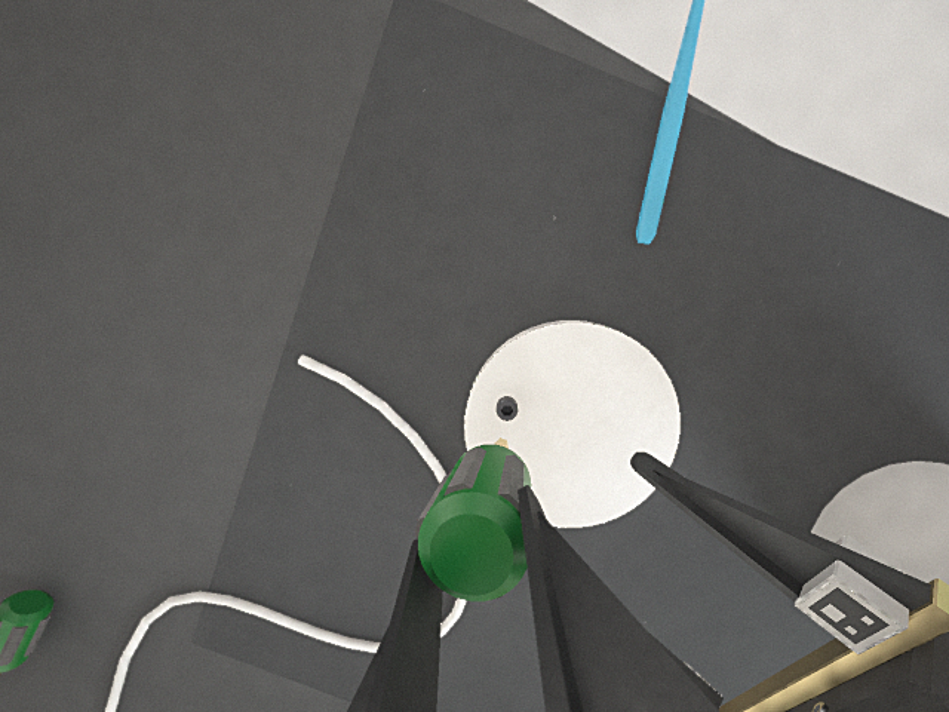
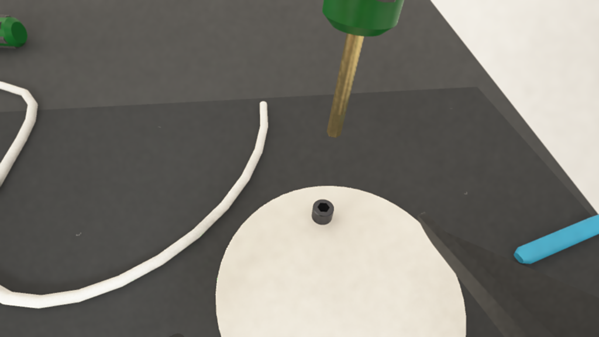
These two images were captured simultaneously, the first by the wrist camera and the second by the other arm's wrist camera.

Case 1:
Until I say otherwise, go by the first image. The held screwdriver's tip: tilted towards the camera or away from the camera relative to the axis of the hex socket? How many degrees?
away, 6°
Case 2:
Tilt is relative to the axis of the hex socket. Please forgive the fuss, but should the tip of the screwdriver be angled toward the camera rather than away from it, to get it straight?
Yes
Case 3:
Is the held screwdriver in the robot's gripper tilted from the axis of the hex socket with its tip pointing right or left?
right
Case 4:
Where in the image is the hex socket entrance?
(507, 410)
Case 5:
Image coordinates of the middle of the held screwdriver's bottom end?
(501, 444)
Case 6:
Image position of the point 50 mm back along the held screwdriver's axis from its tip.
(488, 494)
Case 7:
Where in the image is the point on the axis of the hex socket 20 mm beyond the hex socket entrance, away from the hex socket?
(507, 424)
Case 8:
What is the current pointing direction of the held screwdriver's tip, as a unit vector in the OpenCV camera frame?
[0.11, -0.07, 0.99]
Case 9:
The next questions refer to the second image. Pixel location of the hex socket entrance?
(323, 207)
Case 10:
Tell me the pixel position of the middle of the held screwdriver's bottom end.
(333, 134)
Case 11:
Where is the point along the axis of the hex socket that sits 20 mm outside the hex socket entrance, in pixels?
(328, 179)
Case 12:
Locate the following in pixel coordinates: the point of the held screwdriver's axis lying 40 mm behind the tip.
(358, 22)
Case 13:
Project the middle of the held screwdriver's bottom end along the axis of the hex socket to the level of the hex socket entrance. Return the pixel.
(321, 203)
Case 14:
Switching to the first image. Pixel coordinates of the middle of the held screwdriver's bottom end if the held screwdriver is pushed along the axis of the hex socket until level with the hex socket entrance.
(501, 410)
